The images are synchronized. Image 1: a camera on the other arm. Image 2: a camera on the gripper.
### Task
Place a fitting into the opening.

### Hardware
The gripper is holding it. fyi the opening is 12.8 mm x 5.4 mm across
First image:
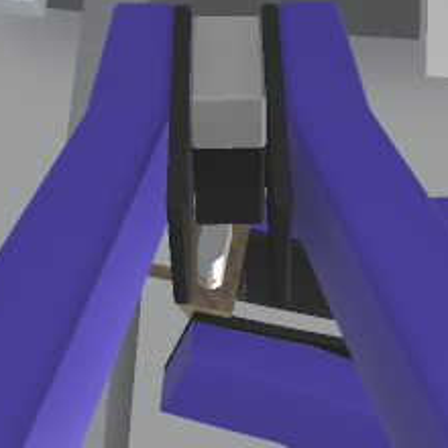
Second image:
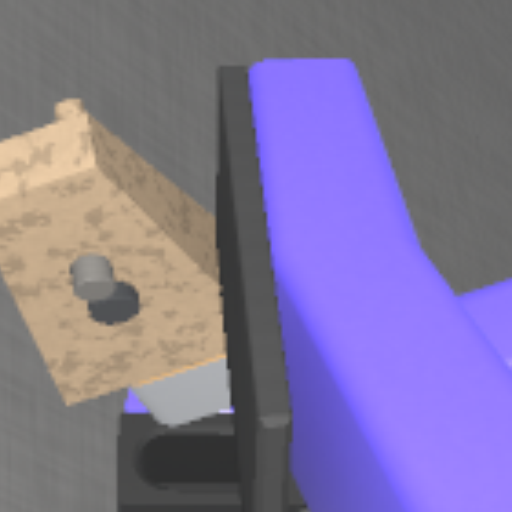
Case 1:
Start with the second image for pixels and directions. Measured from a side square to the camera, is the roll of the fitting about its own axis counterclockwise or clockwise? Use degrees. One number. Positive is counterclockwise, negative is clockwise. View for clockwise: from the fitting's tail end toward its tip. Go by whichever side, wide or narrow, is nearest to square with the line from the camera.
-23

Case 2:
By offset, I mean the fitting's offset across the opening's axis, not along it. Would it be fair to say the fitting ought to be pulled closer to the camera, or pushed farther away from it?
pulled

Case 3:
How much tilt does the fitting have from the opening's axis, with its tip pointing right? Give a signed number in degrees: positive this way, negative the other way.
21

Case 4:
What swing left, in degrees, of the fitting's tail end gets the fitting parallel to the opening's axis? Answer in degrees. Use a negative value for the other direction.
-21

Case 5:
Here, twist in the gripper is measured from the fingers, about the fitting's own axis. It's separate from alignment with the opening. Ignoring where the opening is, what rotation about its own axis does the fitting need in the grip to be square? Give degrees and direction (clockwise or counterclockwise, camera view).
7° clockwise

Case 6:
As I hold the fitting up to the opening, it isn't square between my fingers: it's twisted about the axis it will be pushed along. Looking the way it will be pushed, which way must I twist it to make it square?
Clockwise

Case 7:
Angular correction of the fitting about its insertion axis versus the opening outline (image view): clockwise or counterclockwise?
clockwise

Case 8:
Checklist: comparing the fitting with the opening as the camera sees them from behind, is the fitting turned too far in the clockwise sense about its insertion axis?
No
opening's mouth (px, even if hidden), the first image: [229, 180]
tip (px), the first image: [215, 227]
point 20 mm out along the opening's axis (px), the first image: [231, 267]
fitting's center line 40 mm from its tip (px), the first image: [212, 301]
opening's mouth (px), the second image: [210, 458]
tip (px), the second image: [214, 393]
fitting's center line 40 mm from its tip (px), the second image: [32, 165]
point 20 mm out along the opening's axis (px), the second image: [217, 368]
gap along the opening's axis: 10.1 mm
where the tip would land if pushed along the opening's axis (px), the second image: [211, 437]
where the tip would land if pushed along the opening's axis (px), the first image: [214, 181]
